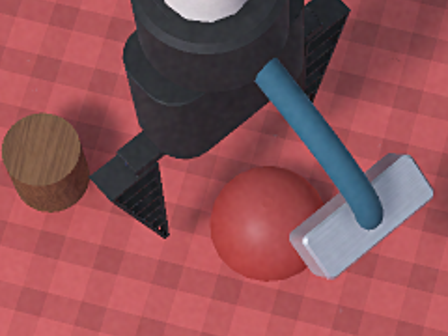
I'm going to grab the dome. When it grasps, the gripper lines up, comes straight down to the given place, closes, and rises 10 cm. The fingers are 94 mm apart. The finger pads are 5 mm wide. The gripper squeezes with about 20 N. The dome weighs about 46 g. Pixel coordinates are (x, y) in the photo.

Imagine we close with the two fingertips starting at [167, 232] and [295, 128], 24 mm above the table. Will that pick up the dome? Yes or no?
No
